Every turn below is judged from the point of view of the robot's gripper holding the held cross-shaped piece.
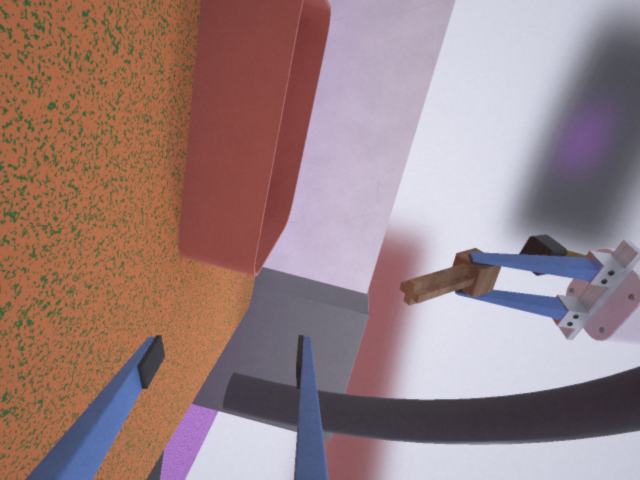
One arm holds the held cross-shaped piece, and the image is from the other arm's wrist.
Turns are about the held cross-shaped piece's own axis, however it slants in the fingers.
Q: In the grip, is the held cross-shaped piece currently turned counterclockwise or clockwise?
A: Clockwise
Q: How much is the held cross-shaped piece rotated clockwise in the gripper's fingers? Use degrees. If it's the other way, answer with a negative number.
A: +9
